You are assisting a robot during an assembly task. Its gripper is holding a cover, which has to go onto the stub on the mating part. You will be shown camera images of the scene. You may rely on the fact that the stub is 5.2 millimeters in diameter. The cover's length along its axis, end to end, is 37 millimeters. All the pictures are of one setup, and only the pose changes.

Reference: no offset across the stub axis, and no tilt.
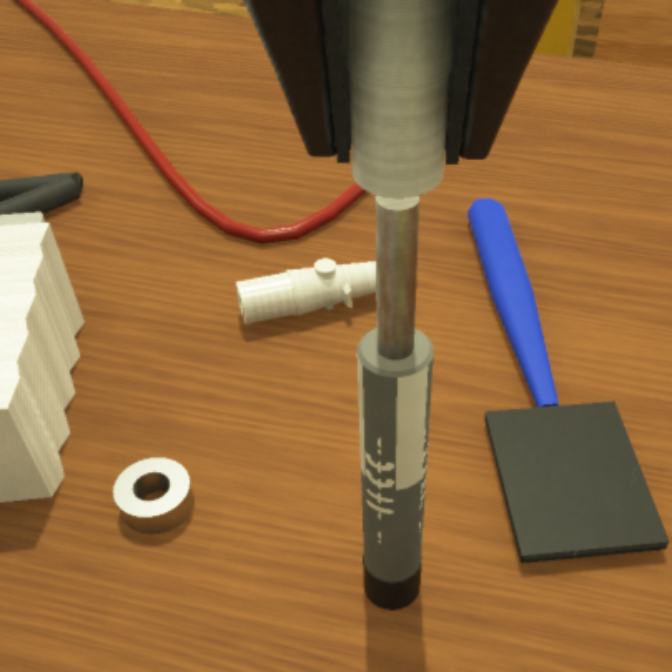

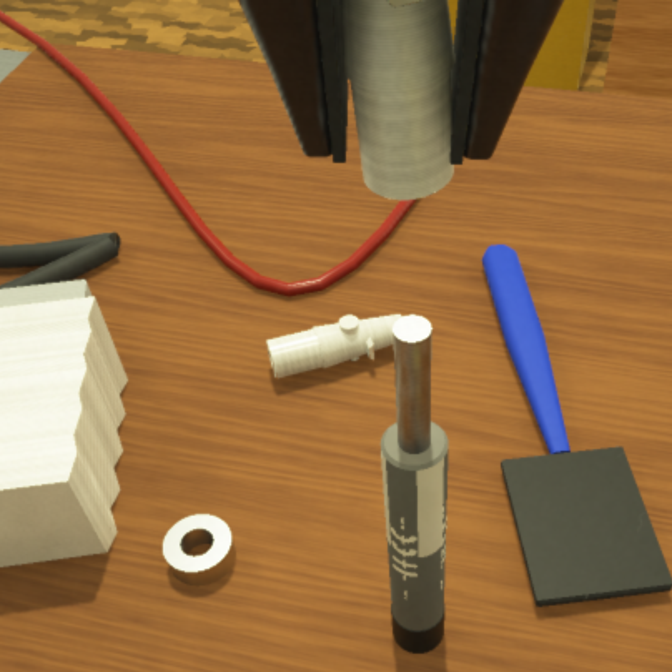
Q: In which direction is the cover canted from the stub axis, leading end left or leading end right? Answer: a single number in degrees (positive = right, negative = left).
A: 3

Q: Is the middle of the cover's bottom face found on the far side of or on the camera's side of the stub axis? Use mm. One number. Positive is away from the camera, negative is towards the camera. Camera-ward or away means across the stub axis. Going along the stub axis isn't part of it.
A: 1.2

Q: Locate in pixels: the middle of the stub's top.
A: (412, 328)

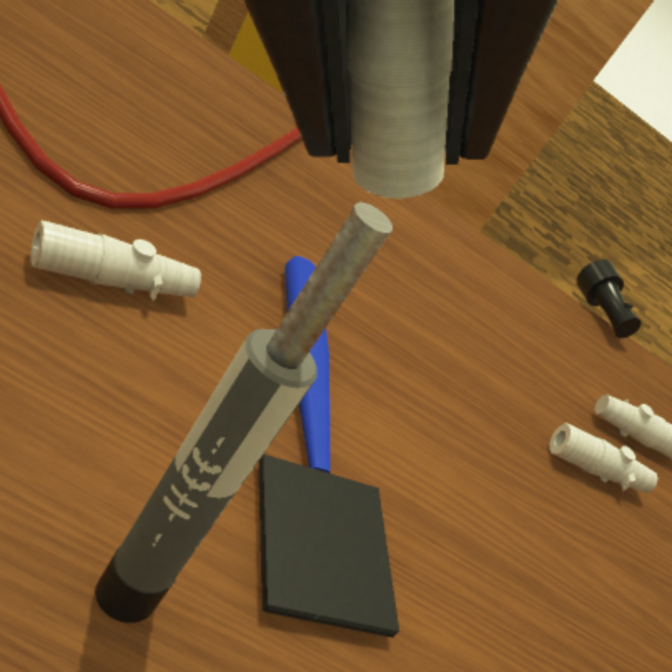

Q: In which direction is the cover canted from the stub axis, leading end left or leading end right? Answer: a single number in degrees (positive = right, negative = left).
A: 28

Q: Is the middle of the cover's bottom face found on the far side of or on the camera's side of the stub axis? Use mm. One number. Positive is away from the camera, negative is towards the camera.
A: 1.1

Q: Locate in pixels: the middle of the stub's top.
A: (373, 217)

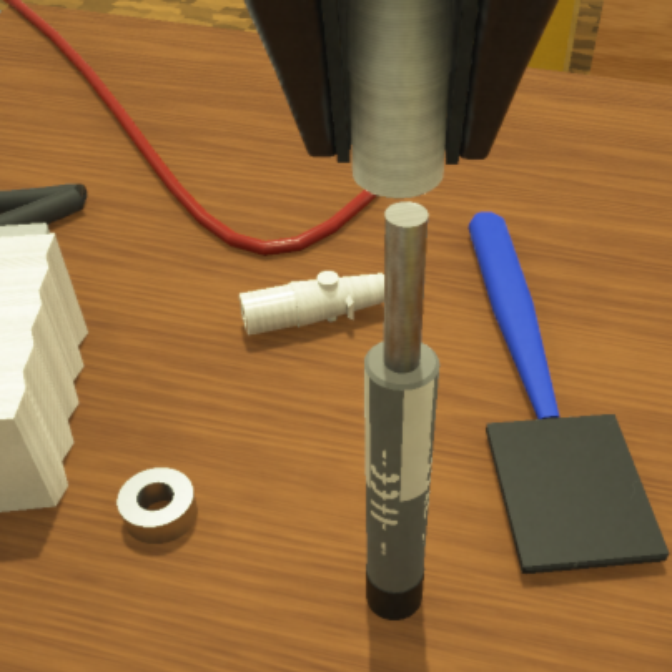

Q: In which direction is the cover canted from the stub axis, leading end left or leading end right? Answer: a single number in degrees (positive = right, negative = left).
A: 0

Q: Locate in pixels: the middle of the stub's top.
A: (406, 214)

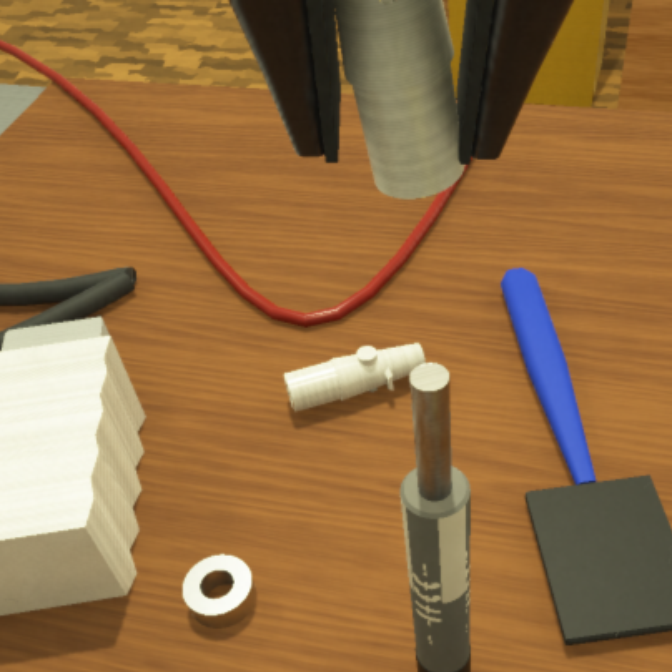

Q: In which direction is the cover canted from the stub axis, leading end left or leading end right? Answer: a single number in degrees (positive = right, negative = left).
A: 7

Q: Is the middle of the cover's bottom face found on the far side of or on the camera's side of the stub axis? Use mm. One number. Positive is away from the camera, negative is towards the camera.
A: 8.5

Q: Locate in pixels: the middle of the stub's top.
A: (429, 376)

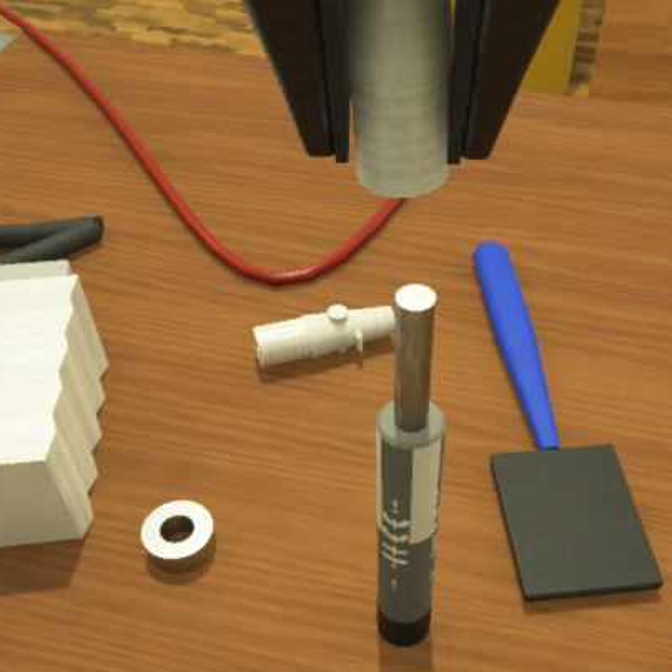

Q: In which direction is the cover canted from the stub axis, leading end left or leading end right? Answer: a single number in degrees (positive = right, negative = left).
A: 3

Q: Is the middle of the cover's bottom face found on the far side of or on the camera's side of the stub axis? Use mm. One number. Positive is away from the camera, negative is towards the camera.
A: 0.3

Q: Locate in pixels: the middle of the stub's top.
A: (415, 297)
